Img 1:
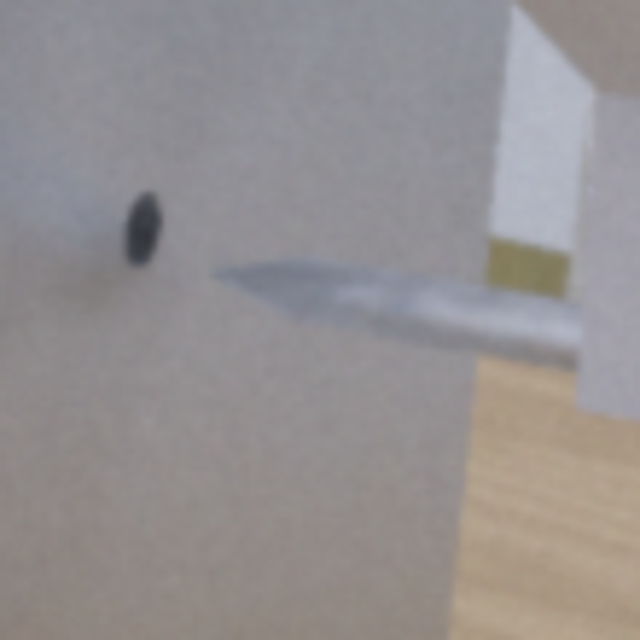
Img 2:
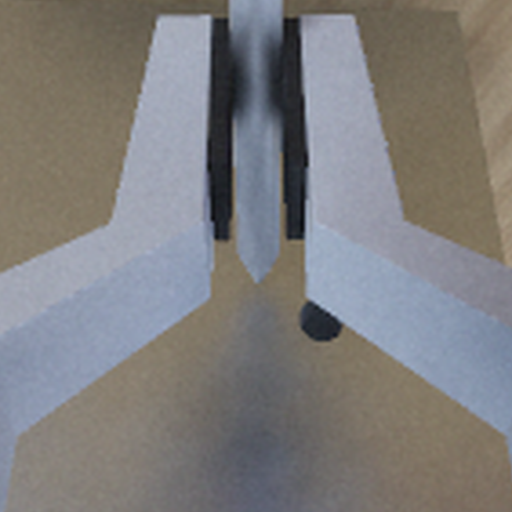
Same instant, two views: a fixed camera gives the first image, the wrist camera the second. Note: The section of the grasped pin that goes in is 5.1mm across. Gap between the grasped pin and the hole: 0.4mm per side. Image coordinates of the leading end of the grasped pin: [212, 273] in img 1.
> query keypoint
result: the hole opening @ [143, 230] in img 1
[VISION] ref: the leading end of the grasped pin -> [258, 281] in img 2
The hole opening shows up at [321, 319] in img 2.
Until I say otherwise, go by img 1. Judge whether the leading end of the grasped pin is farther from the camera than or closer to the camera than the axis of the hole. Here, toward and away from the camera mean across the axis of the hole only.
Farther
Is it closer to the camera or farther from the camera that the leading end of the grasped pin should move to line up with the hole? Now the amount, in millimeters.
Closer, 8.9 mm
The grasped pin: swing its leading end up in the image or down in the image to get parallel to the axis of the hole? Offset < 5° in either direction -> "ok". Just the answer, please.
ok
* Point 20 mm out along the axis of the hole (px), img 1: [384, 268]
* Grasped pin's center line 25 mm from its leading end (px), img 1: [513, 326]
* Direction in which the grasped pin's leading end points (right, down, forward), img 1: [-0.83, -0.20, 0.52]
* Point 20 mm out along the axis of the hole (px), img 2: [328, 238]
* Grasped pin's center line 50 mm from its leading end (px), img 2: [255, 14]
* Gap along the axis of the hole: 1.9 mm
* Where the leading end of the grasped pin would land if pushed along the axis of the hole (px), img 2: [259, 288]
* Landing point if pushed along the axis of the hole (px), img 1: [191, 269]
